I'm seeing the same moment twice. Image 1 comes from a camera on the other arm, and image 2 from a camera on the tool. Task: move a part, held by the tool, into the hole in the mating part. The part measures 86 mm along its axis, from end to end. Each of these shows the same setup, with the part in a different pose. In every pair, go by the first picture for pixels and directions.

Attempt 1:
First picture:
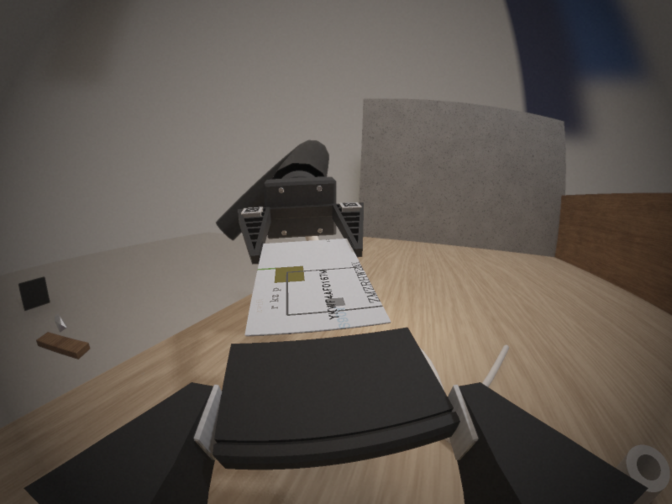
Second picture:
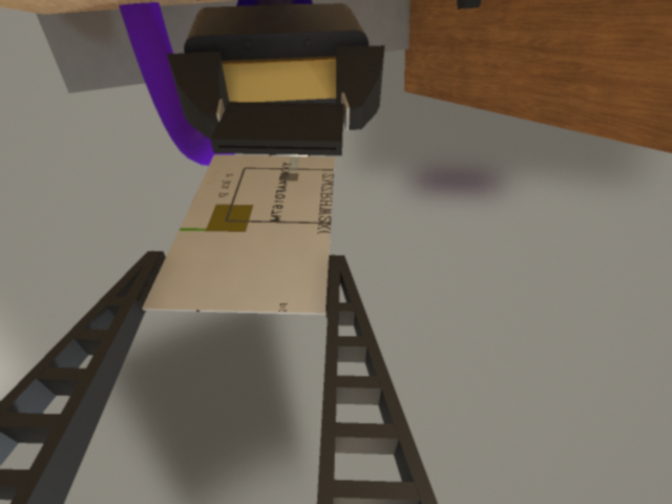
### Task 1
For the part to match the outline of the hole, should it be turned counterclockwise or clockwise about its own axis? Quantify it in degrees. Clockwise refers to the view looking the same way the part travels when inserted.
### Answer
0°
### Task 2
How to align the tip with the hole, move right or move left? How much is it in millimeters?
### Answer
0 mm
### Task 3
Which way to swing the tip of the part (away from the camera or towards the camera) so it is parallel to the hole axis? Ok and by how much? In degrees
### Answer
0°
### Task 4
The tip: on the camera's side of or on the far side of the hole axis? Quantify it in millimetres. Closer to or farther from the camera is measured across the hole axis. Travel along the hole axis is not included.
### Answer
0 mm
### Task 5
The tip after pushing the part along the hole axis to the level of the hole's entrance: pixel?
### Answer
(321,346)

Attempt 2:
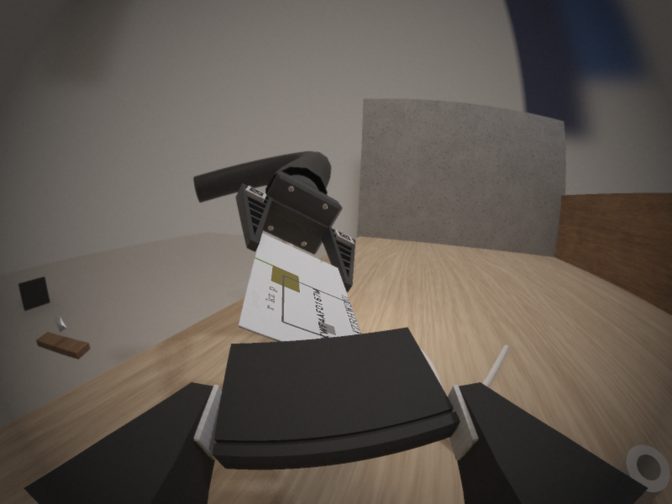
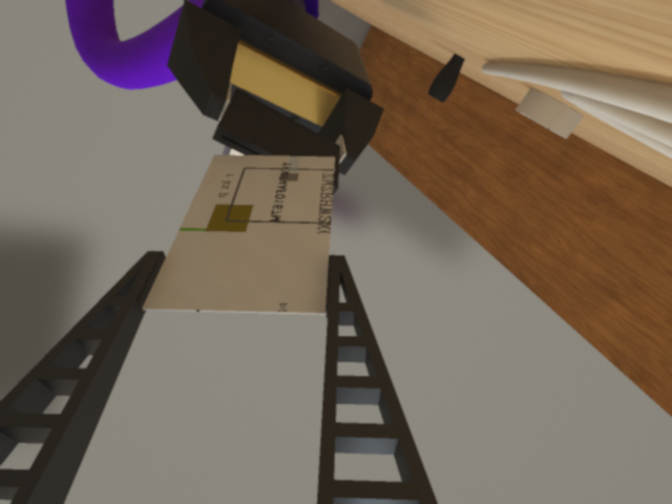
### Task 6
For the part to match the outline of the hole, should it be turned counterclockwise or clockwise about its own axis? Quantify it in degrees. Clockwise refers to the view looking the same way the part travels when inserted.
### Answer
31° clockwise
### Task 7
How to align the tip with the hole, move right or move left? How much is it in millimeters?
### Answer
4 mm right
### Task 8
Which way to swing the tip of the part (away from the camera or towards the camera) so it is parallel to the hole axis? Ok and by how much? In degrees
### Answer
0°
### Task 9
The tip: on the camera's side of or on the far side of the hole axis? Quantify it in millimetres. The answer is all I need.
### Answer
4 mm to the far side
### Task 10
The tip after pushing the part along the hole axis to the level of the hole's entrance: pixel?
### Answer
(312,355)

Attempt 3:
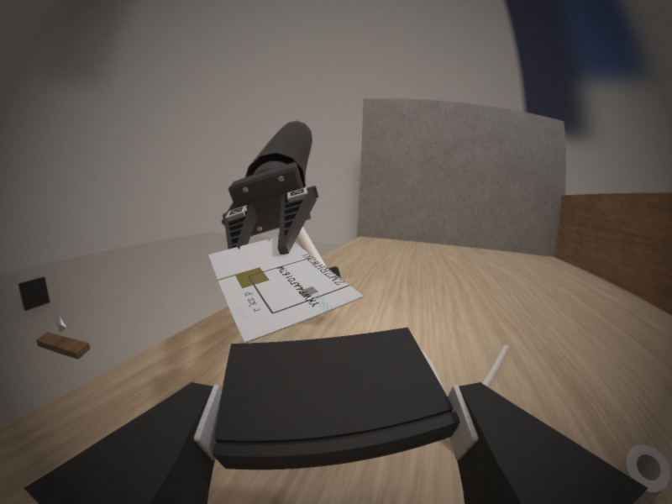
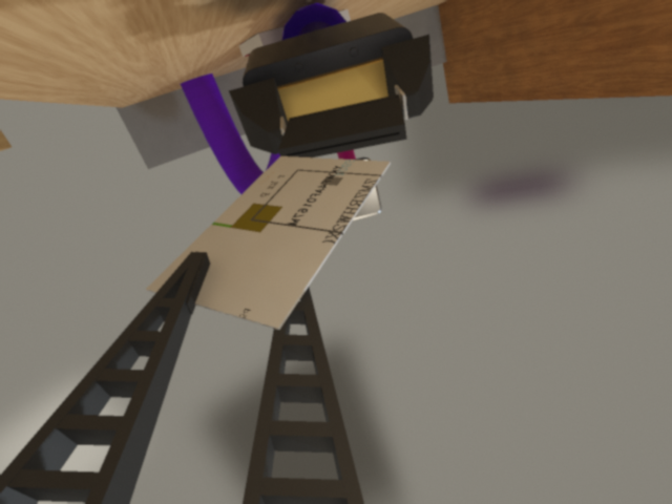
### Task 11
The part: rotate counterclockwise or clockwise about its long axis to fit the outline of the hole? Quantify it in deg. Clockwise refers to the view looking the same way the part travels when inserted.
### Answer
1° counterclockwise
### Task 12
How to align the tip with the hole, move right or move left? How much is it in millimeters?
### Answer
3 mm right
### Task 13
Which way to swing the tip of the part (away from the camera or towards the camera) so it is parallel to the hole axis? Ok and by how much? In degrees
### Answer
3° towards
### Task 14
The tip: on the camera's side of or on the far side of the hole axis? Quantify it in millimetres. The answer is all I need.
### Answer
2 mm to the far side
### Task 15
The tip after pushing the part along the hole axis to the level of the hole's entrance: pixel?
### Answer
(313,351)

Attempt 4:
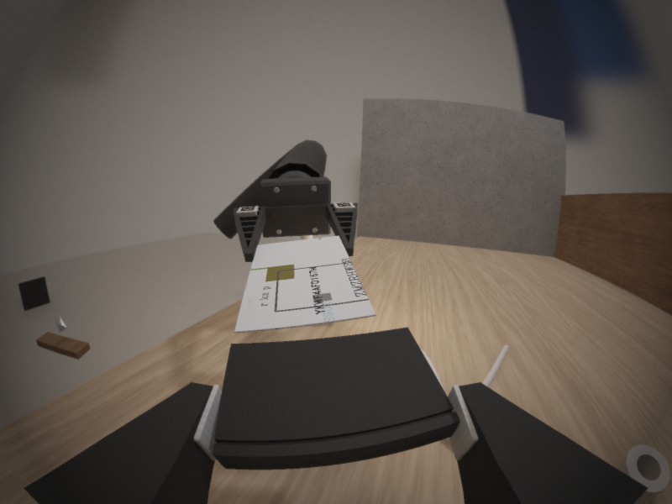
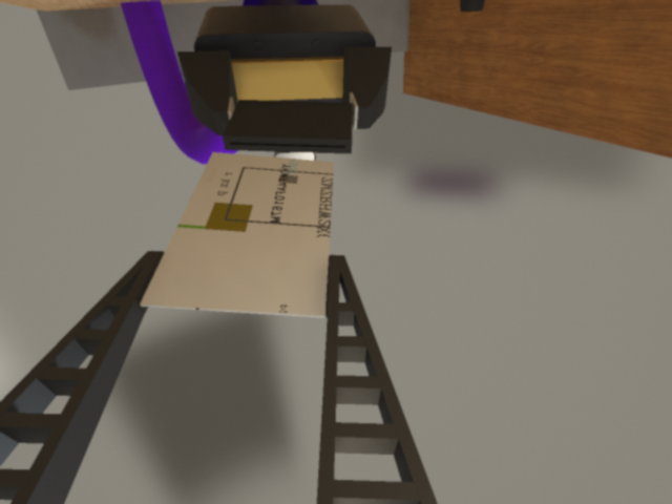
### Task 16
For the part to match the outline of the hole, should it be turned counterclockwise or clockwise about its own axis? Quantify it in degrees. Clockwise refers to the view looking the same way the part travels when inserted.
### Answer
3° counterclockwise
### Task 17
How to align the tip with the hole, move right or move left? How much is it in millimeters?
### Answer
5 mm right
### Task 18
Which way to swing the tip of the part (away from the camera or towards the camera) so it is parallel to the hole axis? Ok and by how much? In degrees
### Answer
0°
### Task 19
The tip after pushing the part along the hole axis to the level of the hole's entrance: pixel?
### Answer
(307,347)
